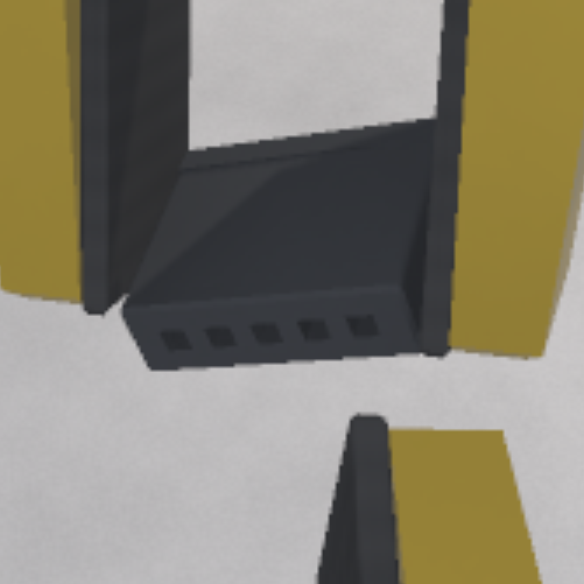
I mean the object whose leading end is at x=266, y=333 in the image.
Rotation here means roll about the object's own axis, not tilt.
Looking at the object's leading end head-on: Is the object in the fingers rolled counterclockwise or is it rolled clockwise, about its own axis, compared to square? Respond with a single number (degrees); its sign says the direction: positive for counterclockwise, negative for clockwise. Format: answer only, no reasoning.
+15
